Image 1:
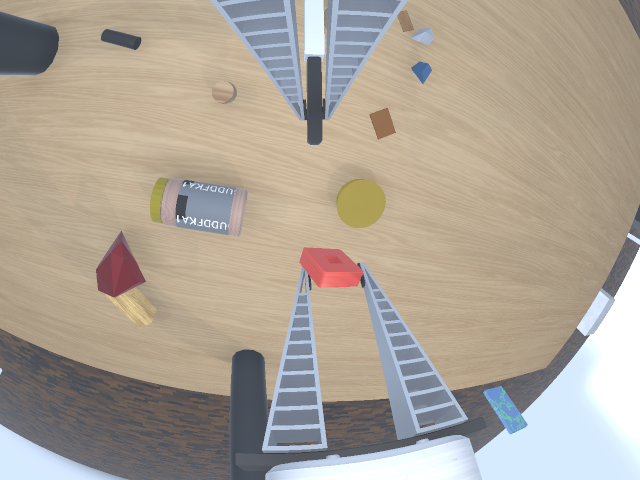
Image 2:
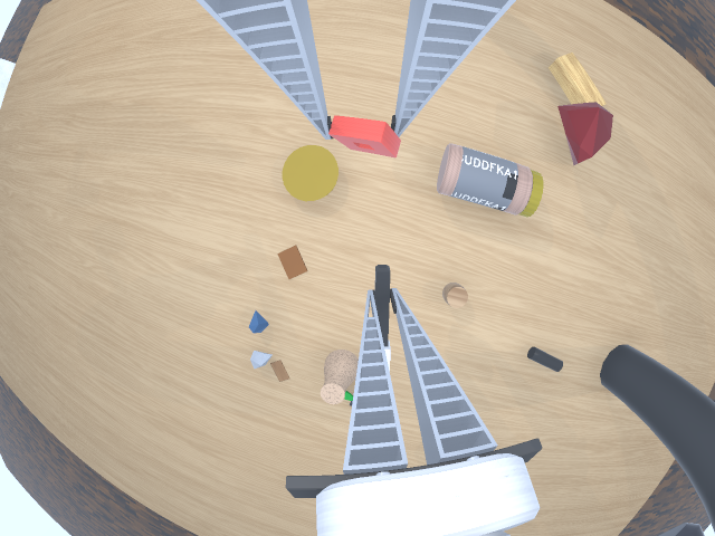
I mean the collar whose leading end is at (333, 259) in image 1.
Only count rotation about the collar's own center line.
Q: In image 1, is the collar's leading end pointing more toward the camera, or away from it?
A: toward
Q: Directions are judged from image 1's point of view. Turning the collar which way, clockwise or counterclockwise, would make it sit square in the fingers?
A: clockwise
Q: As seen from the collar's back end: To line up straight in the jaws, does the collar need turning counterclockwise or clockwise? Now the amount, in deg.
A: 22 degrees counterclockwise
